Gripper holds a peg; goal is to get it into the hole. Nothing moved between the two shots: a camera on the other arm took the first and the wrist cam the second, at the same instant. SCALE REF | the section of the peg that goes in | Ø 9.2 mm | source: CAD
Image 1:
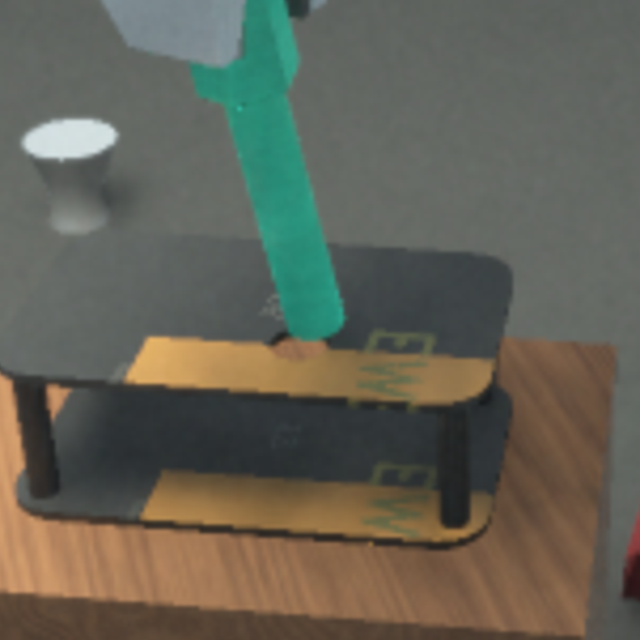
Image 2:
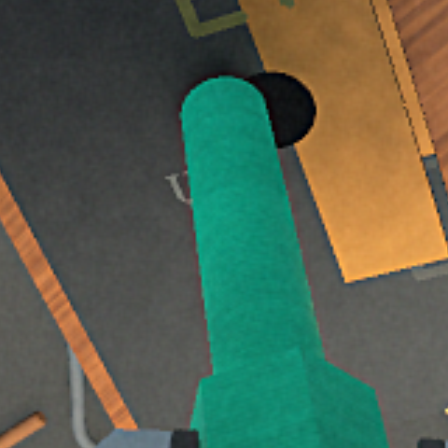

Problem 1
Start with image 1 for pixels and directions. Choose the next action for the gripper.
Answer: Swing the peg's tail end 10° right and 5° away from the camera, pivoting on its tip. Move the peg 2.9 mm left and 4.3 mm toward the camera. Then slide it straight in.
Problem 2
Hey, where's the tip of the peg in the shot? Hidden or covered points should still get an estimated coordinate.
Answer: (316, 322)
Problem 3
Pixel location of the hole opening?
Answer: (299, 343)
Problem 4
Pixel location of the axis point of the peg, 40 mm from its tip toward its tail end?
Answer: (257, 109)
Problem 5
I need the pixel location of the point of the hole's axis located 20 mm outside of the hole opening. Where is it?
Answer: (292, 232)
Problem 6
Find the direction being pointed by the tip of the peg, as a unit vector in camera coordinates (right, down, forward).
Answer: [0.13, 0.81, 0.57]
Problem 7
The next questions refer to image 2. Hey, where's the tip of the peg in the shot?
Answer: (223, 113)
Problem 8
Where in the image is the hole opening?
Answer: (272, 110)
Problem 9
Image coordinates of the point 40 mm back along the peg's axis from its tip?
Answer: (270, 372)
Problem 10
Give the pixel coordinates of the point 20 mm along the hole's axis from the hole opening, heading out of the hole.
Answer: (262, 204)
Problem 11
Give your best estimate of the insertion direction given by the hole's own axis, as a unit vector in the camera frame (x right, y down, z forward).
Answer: [0.08, -0.67, 0.74]
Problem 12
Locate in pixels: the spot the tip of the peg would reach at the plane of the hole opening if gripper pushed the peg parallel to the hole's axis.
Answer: (224, 109)
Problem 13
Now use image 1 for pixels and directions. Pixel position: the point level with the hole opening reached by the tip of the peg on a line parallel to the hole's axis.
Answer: (316, 328)
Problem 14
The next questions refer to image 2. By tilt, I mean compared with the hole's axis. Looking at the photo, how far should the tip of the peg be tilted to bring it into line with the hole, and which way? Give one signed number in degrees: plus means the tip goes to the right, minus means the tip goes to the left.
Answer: 11°
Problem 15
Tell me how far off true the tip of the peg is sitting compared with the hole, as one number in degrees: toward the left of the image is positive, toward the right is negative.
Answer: 11°
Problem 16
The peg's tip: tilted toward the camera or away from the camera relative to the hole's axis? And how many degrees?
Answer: toward, 4°
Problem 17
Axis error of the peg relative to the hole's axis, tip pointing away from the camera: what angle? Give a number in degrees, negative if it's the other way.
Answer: -4
